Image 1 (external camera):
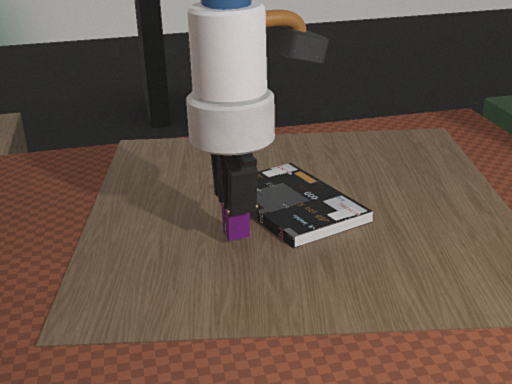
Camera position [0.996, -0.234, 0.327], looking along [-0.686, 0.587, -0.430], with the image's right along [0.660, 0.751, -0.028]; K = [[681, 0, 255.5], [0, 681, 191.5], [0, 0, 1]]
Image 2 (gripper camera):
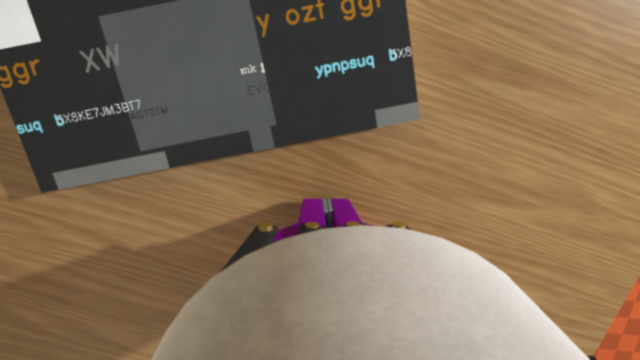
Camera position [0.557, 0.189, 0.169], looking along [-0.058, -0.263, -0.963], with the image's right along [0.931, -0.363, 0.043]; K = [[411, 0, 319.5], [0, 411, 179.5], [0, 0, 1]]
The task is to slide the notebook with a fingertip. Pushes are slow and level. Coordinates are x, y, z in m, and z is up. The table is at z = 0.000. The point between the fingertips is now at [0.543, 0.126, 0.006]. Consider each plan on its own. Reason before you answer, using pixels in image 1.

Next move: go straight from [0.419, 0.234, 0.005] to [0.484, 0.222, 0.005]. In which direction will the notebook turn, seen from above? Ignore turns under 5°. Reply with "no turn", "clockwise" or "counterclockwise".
Center of mass: [291, 201]
Path: [239, 168] to [268, 187]
Looking along the push, its line passes 0.001 m right of the center of mass.
That leaves almost no lever to turn it.
Answer: no turn

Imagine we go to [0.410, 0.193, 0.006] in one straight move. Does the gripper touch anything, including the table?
Path of the gripper's tip: [236, 234] to [206, 174]
Height above the table: 0.006 m to 0.006 m
After 0.091 m, a finger hits the notebook at [223, 185].
Answer: Yes
